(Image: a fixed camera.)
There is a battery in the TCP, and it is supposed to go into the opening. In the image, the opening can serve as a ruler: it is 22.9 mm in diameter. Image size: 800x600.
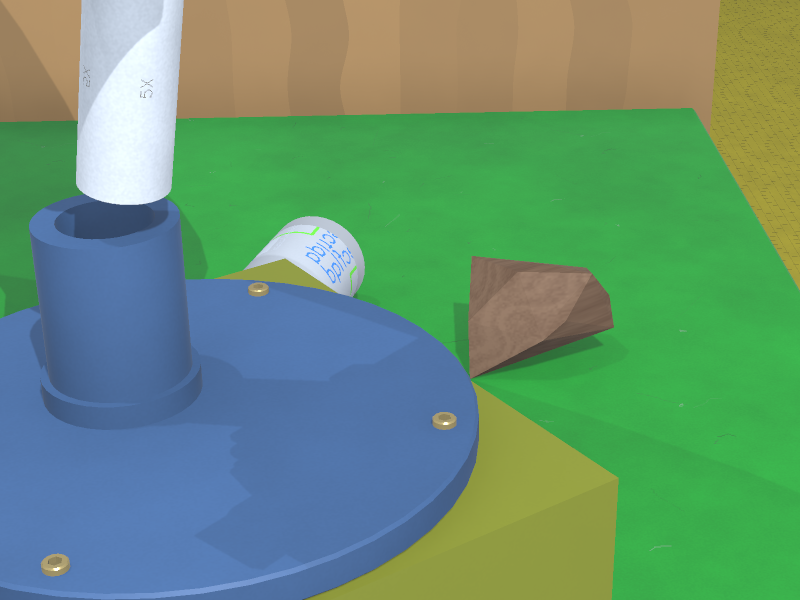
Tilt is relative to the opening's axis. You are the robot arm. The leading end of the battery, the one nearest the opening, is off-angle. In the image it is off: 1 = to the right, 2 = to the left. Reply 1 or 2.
2
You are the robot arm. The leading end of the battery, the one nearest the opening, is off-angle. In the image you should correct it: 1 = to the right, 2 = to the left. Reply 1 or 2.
1
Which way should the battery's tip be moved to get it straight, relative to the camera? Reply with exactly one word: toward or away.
toward
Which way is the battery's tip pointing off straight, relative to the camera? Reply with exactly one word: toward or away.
away
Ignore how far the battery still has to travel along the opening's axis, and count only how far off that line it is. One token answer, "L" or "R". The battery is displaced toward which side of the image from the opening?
R
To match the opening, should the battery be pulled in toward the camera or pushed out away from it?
Pushed out
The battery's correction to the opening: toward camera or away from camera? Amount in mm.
Away from camera, 6.8 mm.
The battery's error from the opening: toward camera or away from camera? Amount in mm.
Toward camera, 6.8 mm.
